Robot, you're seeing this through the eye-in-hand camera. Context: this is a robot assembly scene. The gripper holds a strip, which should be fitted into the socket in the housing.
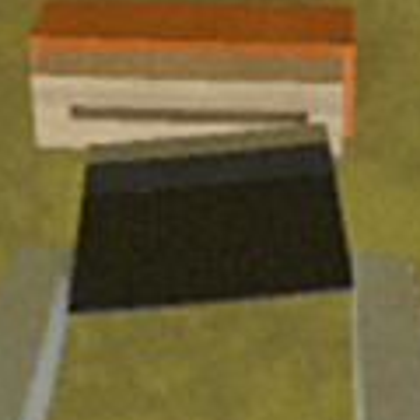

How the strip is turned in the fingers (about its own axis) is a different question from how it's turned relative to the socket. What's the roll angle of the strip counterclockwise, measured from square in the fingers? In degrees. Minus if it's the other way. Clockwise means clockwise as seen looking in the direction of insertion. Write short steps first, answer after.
Across its leading end, its midline runs from [91, 147] to [323, 125]
Square in the fingers, that would run from [90, 137] to [323, 134]
So it's rolled about 6° counterclockwise
Final answer: 6

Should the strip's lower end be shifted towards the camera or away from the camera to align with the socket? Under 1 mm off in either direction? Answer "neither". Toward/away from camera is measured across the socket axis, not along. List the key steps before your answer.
Leading end at [207, 136], socket at [186, 117]
Gap along the axis ≈ 4.4 mm
Pushed straight in, it lands at [209, 117]
Its miss has a component of 3.1 px towards the camera
Scale that way ≈ 7.31 px/mm
Offset = 3.1 / 7.31 = 0.4 mm
Final answer: neither

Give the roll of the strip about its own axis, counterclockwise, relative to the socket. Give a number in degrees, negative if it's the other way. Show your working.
Across its leading end, its midline runs from [91, 147] to [323, 125]
Matched to the socket, that would run from [90, 137] to [323, 134]
So it's rolled about 6° counterclockwise
Final answer: 6

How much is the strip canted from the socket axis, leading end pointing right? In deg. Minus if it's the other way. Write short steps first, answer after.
Leading end at [207, 136]
20 mm back along its center line: [209, 242]
If it were straight, that would be at [194, 242]
The difference has a component of 14.7 px right
At about 10.12 px/mm, that's 14.7 / 10.12 = 1.5 mm
Its back end leans asin(1.5 / 20) = 4° that way, so its leading end points left
Final answer: -4

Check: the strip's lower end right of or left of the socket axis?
right

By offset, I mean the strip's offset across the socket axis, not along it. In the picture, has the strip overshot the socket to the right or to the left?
It has overshot to the right.
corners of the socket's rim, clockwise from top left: [67, 106], [307, 113], [307, 125], [67, 119]
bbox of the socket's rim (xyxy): [67, 106, 307, 125]
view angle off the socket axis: 31°
